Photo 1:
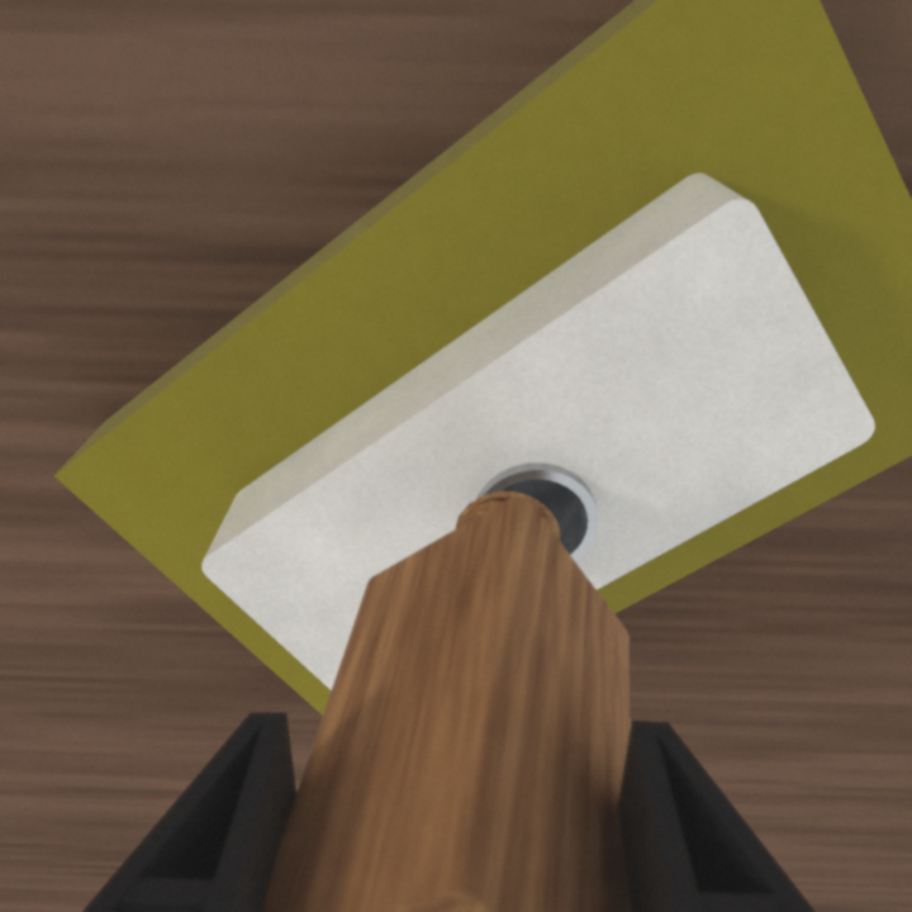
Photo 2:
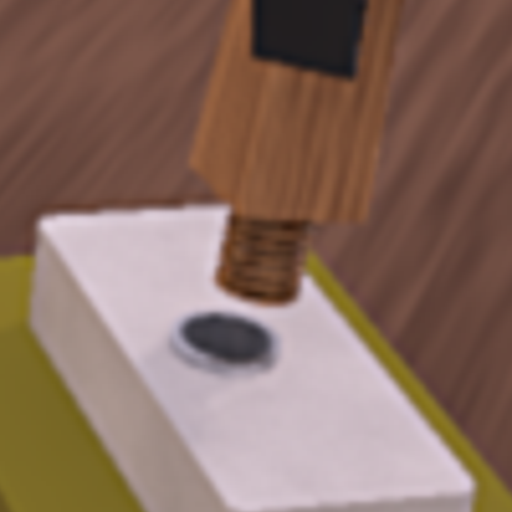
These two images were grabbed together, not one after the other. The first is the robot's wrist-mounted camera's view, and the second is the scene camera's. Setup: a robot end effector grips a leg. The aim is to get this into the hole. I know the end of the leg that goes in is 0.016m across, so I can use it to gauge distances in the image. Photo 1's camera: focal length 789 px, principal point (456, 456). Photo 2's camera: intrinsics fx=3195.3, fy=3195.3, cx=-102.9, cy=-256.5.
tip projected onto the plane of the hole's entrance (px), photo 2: (250, 329)
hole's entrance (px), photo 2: (226, 336)
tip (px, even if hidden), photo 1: (508, 535)
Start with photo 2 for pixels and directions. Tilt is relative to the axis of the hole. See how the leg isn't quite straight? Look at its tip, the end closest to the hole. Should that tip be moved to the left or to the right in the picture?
Right
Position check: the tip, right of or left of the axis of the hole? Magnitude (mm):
right, 4 mm
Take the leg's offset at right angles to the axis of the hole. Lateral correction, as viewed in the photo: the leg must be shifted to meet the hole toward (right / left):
Left
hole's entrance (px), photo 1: (535, 524)
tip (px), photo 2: (255, 289)
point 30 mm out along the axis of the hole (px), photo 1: (552, 656)
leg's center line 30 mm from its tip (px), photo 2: (289, 131)
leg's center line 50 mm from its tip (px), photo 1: (463, 818)
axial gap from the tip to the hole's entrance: 8 mm
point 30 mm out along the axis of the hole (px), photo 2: (245, 183)
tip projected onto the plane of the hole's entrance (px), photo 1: (506, 507)
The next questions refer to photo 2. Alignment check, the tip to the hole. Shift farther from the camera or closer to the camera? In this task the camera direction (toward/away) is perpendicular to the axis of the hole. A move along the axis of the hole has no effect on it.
closer
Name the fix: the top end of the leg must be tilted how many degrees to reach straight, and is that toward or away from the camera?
6 degrees toward the camera
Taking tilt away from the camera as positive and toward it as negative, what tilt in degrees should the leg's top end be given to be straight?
-6°
